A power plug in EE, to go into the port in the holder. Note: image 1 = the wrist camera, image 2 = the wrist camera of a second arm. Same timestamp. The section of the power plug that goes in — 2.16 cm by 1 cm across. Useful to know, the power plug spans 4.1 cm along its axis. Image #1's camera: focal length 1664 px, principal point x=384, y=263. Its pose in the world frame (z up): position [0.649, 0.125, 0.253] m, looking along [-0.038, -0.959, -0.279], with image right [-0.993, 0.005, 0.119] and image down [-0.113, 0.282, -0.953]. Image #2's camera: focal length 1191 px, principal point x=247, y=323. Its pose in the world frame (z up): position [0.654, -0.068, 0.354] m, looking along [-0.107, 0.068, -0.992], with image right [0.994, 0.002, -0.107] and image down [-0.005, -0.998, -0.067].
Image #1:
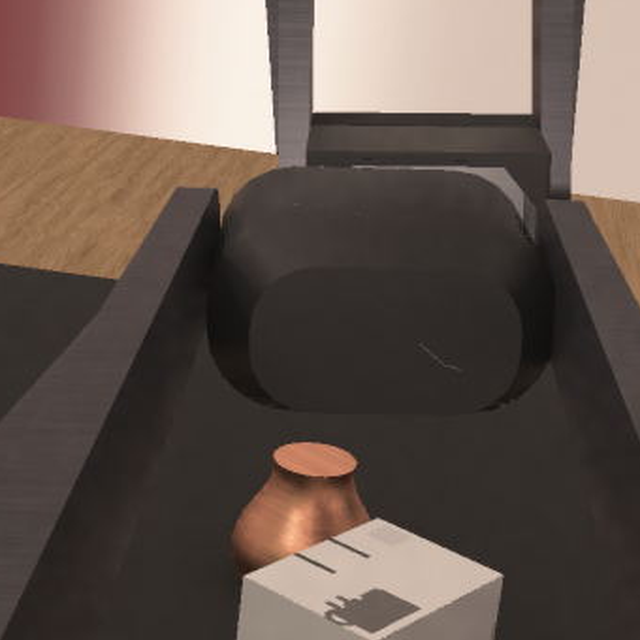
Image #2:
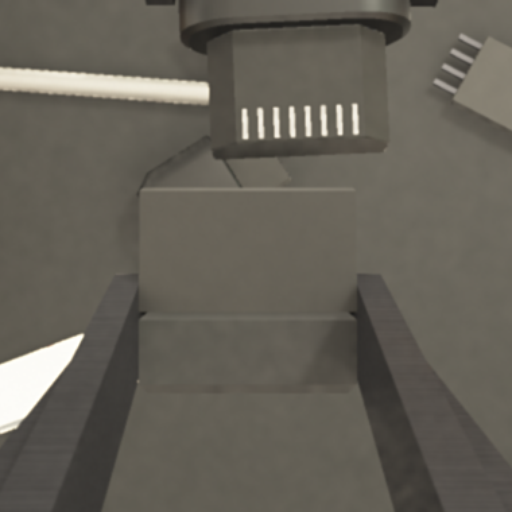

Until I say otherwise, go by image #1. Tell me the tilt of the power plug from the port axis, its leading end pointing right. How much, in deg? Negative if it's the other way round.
-2
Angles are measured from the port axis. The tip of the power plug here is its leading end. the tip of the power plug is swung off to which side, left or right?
left
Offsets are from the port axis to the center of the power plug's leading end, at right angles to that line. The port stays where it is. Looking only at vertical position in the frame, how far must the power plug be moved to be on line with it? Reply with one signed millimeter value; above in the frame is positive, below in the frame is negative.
-2 mm
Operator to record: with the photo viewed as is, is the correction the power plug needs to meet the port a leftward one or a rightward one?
Rightward
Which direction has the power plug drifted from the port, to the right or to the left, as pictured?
It has drifted to the left.
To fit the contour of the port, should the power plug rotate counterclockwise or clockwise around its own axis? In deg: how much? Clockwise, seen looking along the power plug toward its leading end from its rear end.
Counterclockwise, 1°
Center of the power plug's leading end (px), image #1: x=366, y=216
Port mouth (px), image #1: x=427, y=217
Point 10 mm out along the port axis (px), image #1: x=430, y=241
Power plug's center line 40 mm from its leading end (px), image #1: x=385, y=338
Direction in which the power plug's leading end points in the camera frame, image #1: [-0.05, -0.26, 0.96]
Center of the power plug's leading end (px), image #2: x=300, y=148
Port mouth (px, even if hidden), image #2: x=247, y=196
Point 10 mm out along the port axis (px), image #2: x=247, y=115
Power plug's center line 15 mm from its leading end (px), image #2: x=294, y=27
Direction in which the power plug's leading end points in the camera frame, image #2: [0.04, 1.00, -0.05]
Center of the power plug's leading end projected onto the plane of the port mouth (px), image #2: x=300, y=194
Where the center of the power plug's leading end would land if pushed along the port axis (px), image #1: x=366, y=203
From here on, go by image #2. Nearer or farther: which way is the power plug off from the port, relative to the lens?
Nearer
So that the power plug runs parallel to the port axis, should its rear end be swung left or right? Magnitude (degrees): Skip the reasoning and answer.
Right, 2°
